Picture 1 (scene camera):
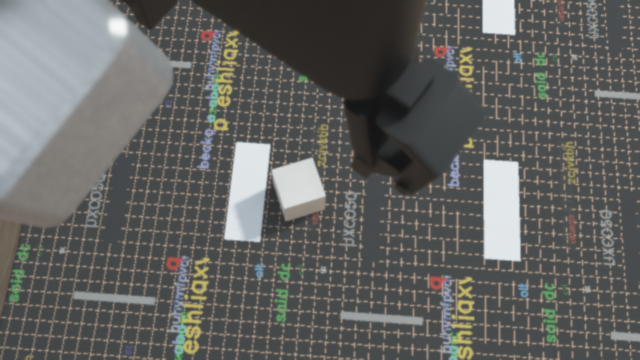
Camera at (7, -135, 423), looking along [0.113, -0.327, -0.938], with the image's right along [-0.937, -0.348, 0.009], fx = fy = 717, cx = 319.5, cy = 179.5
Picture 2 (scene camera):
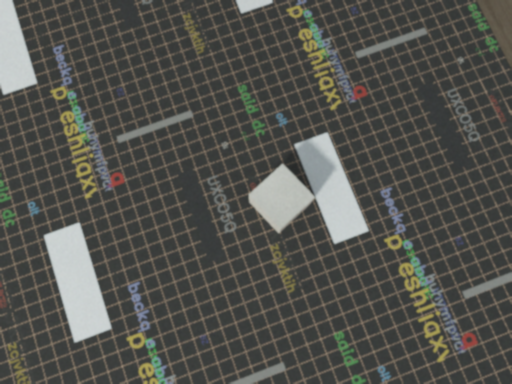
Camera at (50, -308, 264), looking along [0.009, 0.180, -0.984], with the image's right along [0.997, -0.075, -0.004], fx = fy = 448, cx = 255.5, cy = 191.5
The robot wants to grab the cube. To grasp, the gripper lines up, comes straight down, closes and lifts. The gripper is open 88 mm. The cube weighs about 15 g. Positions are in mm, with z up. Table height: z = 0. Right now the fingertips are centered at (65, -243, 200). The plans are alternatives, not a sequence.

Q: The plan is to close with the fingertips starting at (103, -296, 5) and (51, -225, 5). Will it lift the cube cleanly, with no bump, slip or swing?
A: Yes.

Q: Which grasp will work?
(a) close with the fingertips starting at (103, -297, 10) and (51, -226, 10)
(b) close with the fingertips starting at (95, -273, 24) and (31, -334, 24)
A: (a)

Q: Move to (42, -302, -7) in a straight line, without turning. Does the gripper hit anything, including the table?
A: Yes.
